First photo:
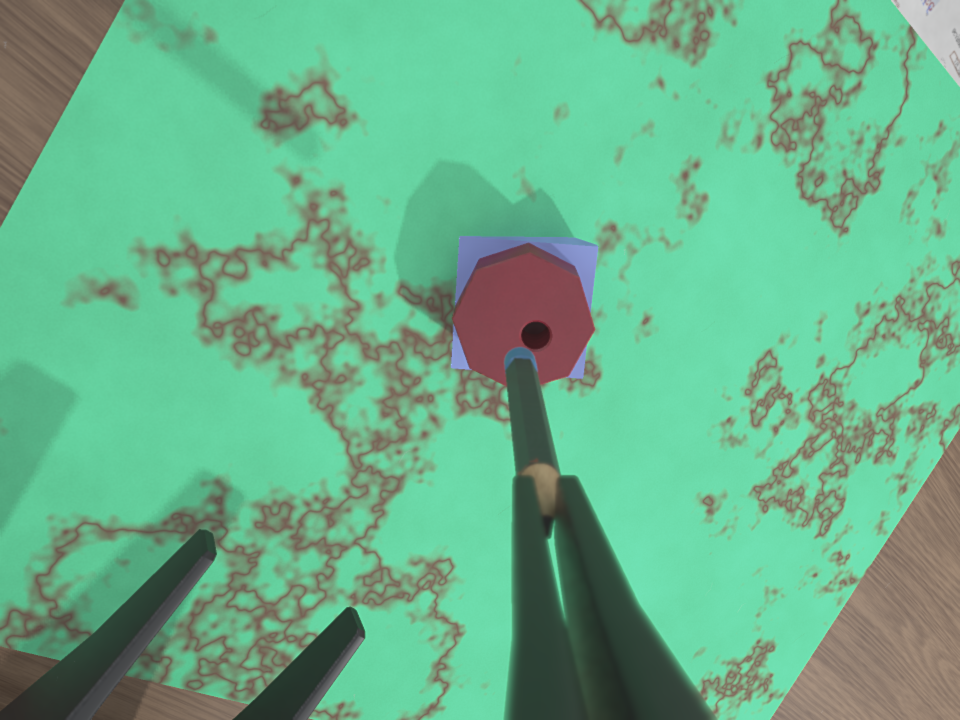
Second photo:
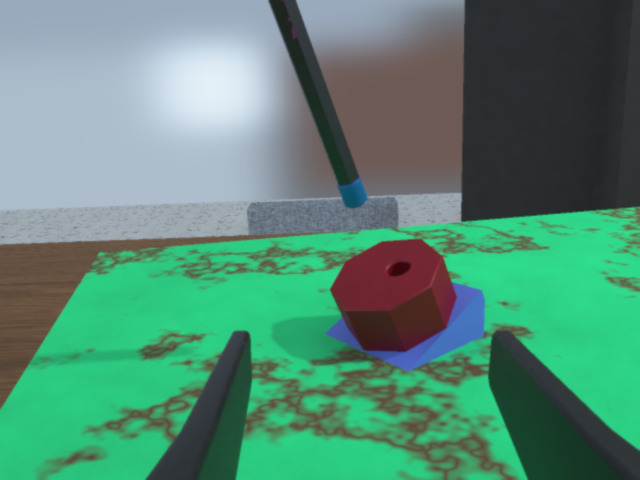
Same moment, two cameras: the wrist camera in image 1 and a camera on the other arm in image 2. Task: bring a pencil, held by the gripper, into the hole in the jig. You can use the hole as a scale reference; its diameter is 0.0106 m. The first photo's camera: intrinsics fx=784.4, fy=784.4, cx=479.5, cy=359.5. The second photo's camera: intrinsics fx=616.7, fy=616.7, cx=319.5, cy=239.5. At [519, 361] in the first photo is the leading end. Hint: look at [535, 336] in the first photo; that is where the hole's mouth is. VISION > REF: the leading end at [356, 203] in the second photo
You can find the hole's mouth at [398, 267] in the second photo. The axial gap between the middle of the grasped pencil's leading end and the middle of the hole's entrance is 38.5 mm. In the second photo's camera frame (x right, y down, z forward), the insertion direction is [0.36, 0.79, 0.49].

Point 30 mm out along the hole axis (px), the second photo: [376, 212]
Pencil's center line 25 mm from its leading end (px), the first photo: [523, 386]
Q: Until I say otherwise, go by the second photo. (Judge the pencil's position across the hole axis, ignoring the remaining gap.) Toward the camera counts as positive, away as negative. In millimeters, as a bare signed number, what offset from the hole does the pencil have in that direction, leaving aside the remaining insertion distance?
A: 2.4
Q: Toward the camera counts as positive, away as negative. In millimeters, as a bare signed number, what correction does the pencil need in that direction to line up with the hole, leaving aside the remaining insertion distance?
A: -2.4
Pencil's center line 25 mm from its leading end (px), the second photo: [336, 148]
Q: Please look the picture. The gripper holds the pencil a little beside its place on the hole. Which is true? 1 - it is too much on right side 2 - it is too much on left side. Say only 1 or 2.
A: 2
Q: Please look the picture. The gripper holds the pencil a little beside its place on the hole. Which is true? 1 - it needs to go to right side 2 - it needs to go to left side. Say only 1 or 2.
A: 1
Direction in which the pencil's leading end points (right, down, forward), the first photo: [0.00, -0.29, 0.96]
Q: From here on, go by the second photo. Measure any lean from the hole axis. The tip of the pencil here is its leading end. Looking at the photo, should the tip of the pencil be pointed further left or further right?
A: It should be pointed further right.
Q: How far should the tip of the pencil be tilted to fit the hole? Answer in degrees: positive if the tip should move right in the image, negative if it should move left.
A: +1.7°
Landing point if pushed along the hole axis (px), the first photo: [518, 330]
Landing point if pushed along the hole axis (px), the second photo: [386, 275]
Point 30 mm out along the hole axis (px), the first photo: [538, 360]
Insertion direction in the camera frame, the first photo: [0.04, -0.29, 0.96]
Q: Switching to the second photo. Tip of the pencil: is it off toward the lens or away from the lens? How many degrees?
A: Toward the lens, 1.5°
